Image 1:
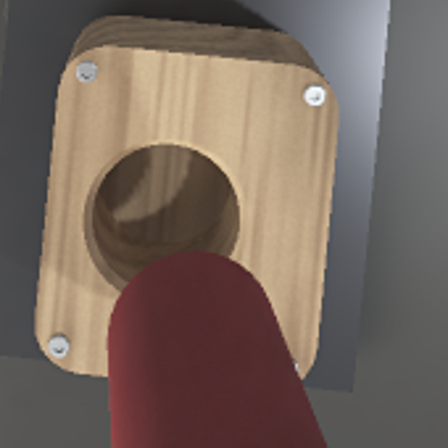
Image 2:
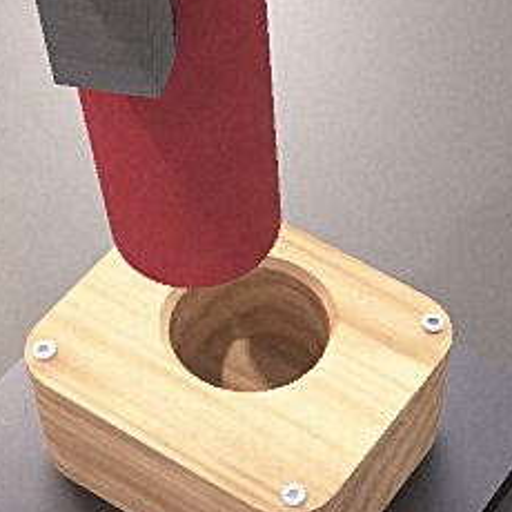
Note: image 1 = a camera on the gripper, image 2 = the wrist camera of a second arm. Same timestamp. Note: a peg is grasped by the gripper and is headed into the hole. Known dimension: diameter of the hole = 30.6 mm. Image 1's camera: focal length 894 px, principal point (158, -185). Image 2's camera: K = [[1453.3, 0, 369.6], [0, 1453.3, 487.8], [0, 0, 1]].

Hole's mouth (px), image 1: (166, 222)
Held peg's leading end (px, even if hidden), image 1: (191, 331)
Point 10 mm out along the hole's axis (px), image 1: (166, 244)
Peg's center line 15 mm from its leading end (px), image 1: (202, 384)
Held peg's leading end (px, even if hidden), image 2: (197, 225)
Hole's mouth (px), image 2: (249, 322)
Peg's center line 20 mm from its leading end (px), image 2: (185, 146)
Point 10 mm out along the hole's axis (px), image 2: (248, 287)
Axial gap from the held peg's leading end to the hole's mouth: 27 mm
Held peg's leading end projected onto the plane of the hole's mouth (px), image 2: (204, 322)
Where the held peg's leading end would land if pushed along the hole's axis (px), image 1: (187, 258)
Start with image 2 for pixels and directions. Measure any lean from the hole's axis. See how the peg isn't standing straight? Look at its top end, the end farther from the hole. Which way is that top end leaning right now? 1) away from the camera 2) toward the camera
2
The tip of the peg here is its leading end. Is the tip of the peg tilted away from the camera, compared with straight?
Yes
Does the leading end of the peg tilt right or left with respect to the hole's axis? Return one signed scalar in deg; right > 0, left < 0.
3
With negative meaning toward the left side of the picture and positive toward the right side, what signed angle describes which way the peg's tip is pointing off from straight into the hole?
+3°
